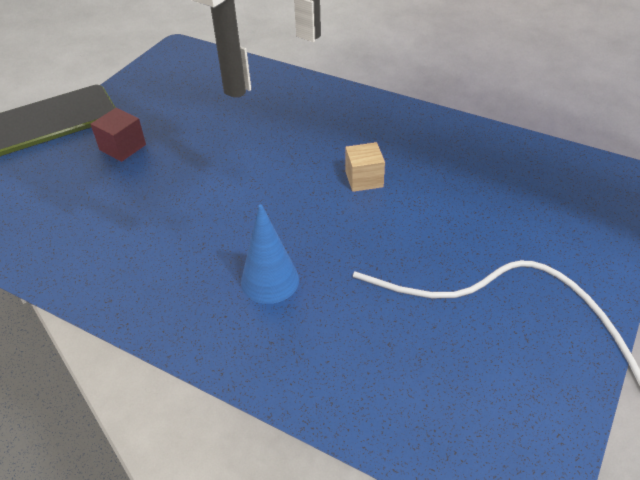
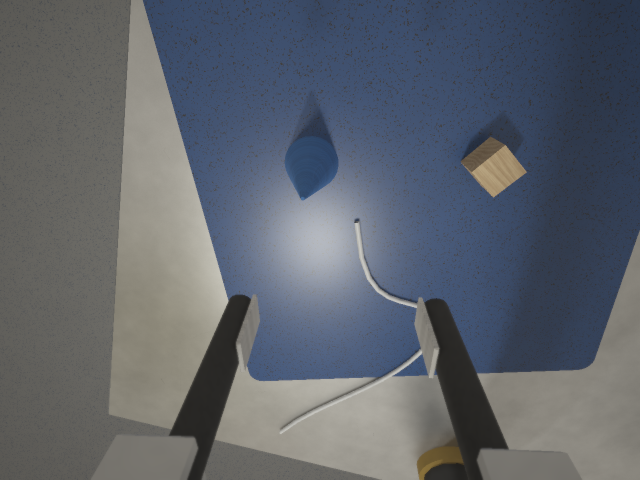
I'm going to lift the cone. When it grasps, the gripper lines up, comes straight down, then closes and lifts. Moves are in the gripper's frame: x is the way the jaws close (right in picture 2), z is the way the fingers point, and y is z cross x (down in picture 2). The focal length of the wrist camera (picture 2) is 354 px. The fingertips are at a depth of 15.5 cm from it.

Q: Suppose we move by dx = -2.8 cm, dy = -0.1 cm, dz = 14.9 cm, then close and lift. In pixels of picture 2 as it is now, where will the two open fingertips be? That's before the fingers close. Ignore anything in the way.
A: [260, 189] and [345, 189]

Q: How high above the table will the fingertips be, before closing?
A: 5.6 cm

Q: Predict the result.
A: It's held firmly, and lifts cleanly.

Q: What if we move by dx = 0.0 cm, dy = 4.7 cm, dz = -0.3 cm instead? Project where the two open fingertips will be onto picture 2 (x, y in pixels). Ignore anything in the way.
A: [266, 384] and [406, 389]

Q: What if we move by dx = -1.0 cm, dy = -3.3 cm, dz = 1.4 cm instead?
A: [235, 226] and [395, 228]
